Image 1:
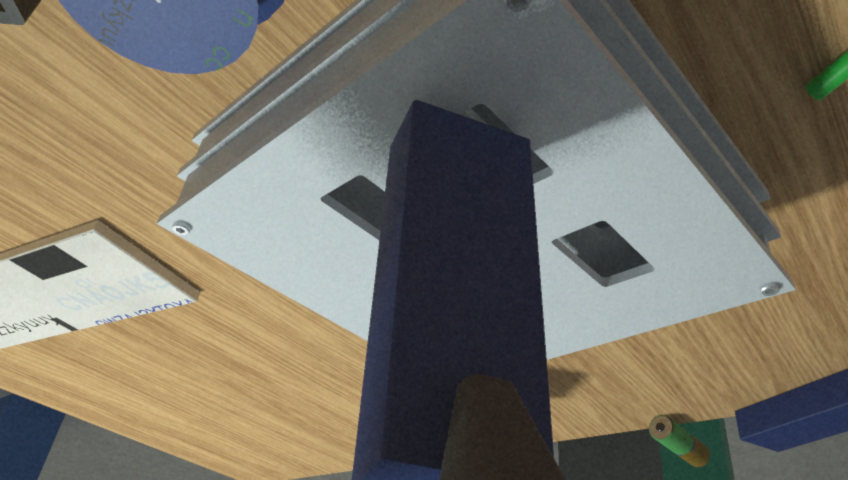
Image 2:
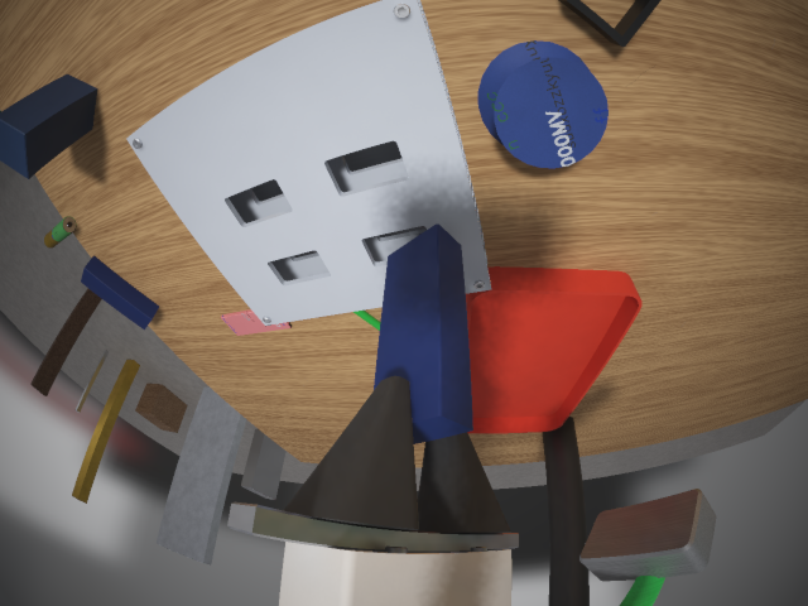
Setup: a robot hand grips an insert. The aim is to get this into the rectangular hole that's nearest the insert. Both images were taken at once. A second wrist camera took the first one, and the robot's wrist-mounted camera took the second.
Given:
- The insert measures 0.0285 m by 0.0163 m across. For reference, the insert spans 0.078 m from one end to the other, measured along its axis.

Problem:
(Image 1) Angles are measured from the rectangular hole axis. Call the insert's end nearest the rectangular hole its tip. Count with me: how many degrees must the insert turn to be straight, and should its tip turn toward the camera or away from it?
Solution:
2.5 degrees, toward the camera.
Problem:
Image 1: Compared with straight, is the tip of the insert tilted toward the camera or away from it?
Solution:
The tip is tilted 2.5° away from the camera.
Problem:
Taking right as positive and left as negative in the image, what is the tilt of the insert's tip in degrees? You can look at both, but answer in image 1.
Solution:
-2.7°
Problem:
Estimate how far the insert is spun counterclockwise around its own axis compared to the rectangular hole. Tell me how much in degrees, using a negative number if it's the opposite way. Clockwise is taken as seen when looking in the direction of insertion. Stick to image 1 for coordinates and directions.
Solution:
25.6
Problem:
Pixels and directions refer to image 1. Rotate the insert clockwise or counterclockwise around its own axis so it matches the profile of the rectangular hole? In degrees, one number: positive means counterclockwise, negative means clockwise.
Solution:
-25.6
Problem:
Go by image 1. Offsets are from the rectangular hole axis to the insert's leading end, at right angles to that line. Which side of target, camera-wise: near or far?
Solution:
Near.
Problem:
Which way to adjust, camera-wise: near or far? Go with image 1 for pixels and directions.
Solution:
Far.
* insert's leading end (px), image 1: [459, 144]
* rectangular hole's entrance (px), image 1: [492, 154]
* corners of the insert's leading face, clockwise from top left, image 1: [414, 98], [532, 139], [499, 185], [388, 149]
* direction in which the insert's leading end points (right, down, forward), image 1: [0.05, -0.78, 0.62]
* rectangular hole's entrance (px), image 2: [398, 247]
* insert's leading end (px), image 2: [424, 251]
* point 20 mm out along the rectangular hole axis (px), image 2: [394, 278]
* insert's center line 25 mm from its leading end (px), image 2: [423, 296]
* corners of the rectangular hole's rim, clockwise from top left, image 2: [360, 239], [425, 225], [435, 255], [374, 267]
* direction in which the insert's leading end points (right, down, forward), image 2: [0.05, -0.78, 0.62]
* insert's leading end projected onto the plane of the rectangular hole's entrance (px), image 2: [424, 242]
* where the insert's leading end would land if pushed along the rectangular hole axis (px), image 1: [461, 126]
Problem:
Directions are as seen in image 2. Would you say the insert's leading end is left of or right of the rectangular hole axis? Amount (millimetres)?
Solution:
11.2 mm right
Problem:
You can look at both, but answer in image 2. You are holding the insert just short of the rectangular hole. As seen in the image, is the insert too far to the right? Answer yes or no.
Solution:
Yes
